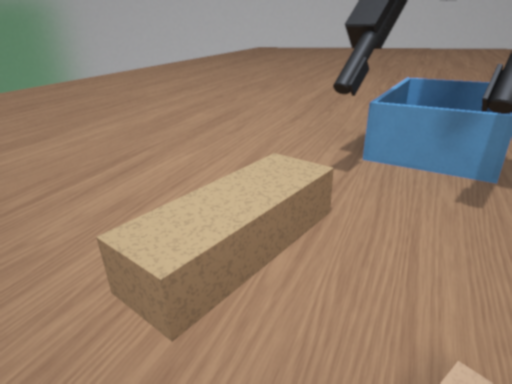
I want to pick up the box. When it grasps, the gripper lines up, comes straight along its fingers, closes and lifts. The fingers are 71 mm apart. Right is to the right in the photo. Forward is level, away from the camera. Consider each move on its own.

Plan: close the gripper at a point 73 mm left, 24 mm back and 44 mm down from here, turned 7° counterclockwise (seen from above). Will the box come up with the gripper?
Yes.

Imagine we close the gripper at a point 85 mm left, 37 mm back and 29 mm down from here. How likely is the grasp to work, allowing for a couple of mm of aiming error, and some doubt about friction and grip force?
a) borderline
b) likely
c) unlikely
a

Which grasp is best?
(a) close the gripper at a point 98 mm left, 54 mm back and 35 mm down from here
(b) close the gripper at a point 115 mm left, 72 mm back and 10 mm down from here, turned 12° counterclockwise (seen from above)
(a)

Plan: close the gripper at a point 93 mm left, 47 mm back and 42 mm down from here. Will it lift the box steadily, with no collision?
Yes

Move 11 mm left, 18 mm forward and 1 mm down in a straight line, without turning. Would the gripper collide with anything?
No

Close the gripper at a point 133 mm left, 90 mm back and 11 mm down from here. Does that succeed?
No.

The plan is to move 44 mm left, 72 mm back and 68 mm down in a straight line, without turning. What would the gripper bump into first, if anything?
The box

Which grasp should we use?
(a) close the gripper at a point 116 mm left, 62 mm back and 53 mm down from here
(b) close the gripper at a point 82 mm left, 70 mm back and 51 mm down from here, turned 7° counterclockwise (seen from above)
(a)

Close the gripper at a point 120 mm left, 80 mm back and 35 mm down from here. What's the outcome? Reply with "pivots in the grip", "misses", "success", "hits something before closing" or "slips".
success

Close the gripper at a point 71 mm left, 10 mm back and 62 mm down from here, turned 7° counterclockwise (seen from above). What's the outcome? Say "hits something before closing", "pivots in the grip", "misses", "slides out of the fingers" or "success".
hits something before closing

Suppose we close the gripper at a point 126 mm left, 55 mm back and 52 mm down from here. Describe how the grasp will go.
A finger hits the box on the way in.

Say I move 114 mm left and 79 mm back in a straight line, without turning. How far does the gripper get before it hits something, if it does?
All the way
